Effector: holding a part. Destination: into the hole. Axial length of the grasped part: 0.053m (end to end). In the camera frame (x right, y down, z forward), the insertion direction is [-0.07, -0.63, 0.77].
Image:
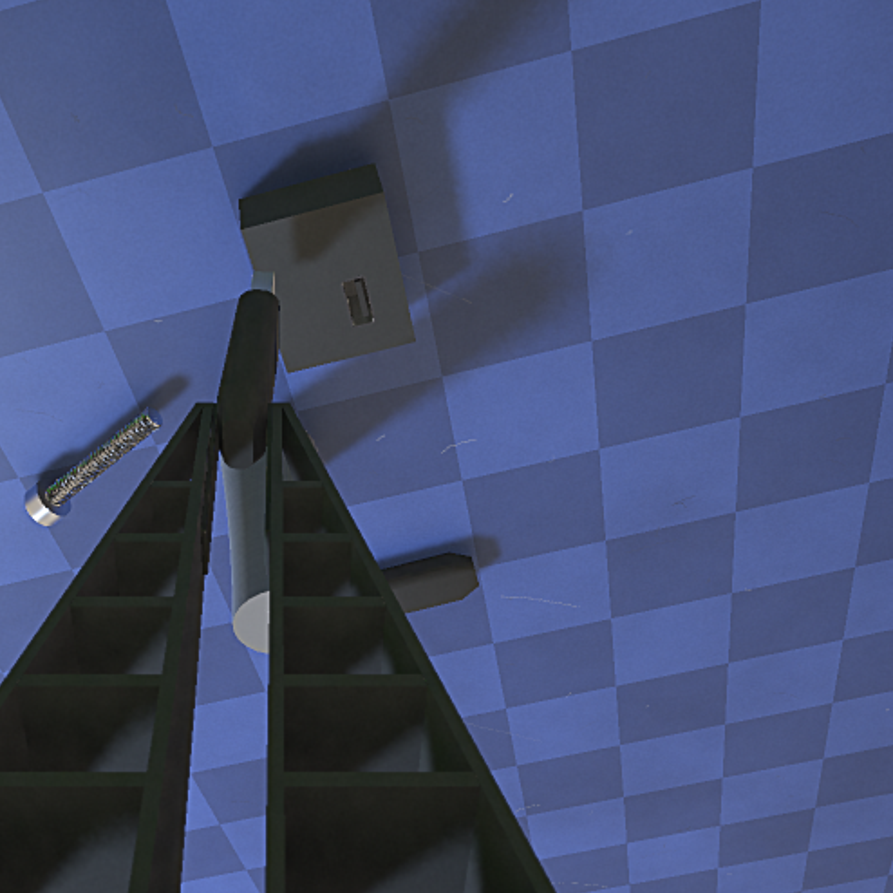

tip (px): (264, 296)
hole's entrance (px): (358, 302)
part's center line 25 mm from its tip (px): (253, 359)
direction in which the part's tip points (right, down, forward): [0.07, -0.56, 0.83]
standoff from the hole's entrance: 8.5 mm
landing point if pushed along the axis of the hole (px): (261, 275)
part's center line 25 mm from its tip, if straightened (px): (271, 369)
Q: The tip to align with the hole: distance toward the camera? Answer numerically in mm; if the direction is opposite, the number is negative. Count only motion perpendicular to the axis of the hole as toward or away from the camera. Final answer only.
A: -11.3
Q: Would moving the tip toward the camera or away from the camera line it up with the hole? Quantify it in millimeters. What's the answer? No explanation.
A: 11.3 mm away
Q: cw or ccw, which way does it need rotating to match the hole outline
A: ccw
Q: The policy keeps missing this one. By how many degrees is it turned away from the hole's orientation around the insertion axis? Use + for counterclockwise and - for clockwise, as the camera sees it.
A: -15°
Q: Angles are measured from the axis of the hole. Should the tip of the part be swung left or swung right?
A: It should be swung left.
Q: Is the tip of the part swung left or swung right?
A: It's swung right.
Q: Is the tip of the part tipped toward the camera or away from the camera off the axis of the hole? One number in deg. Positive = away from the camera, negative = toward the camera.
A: 7
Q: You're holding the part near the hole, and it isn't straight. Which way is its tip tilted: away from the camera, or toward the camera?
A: away
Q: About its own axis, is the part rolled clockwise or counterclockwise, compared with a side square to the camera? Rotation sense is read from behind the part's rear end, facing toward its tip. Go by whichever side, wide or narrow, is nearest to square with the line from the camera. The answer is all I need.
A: counterclockwise
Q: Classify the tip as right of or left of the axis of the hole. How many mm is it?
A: 19.8 mm left
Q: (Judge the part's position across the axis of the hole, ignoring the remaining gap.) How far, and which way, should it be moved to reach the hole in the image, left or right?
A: 19.8 mm right
